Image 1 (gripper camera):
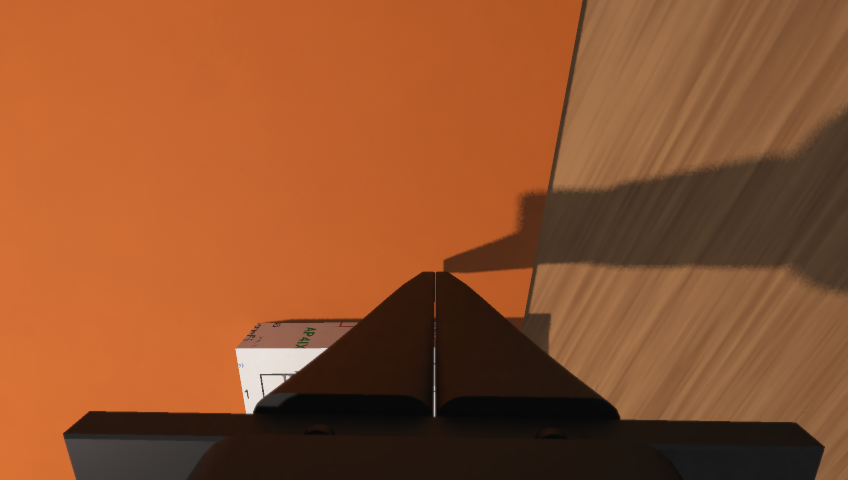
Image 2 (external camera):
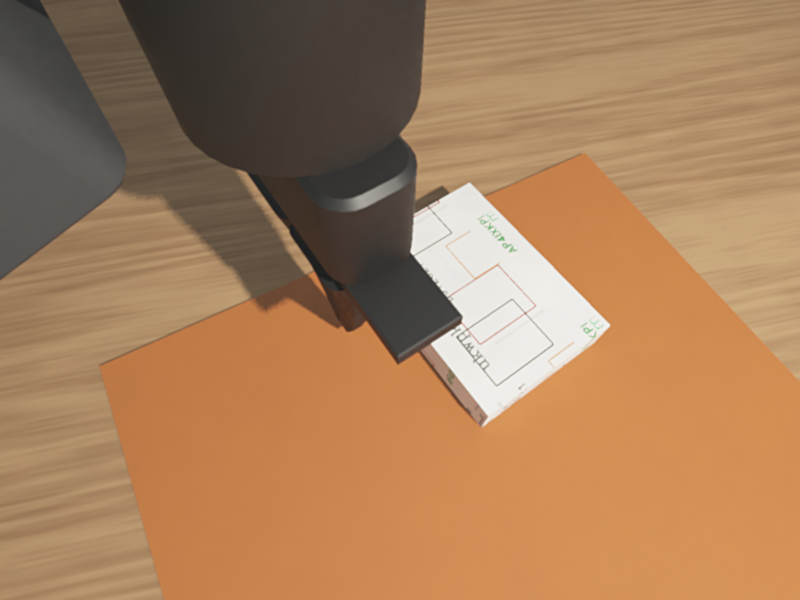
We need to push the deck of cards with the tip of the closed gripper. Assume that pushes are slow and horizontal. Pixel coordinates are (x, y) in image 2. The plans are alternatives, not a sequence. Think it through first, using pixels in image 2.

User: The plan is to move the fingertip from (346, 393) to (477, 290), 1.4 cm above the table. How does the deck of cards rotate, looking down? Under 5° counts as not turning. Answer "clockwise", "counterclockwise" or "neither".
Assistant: Center of mass: (474, 295)
The line of the push goes through the center of mass.
That leaves almost no lever to turn it.
Answer: neither

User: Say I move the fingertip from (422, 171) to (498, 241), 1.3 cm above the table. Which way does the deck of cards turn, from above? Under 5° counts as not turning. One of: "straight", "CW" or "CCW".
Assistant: Center of mass: (474, 295)
Looking along the push, its line passes 2.8 cm left of the center of mass.
Pushing on the left turns it clockwise.
Answer: CW
